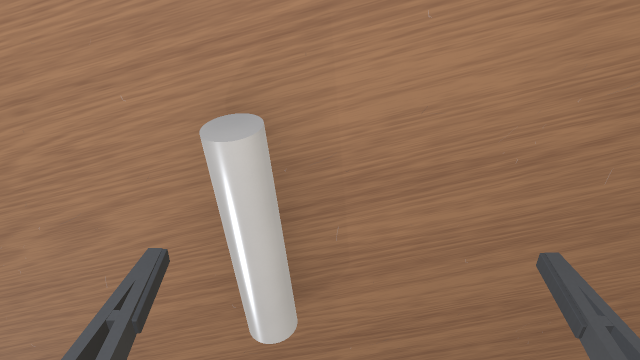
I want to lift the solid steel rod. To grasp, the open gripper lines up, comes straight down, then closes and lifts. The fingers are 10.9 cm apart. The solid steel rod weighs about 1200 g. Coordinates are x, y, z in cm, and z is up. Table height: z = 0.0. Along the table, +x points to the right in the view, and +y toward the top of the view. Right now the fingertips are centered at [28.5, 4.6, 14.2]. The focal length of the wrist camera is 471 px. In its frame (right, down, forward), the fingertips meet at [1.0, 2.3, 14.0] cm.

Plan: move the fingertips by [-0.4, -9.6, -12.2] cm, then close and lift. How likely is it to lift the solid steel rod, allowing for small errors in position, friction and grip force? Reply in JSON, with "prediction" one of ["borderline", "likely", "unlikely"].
{"prediction": "unlikely"}
